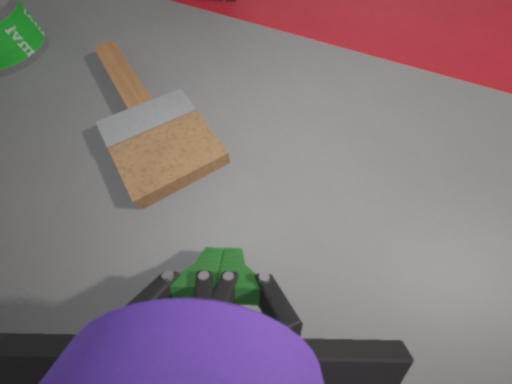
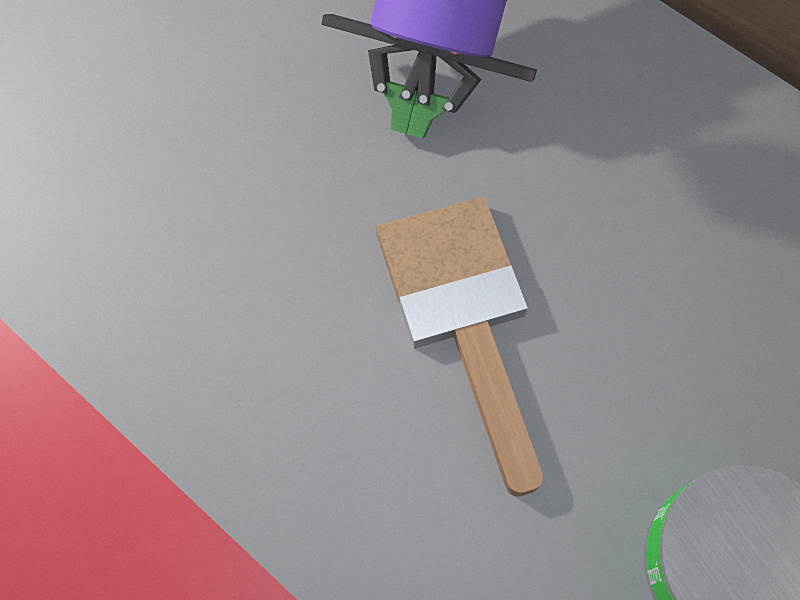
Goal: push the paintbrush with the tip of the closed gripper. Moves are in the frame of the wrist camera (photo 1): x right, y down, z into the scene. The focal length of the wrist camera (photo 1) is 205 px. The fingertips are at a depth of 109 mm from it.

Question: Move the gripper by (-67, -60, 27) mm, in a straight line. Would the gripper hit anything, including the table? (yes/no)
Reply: yes
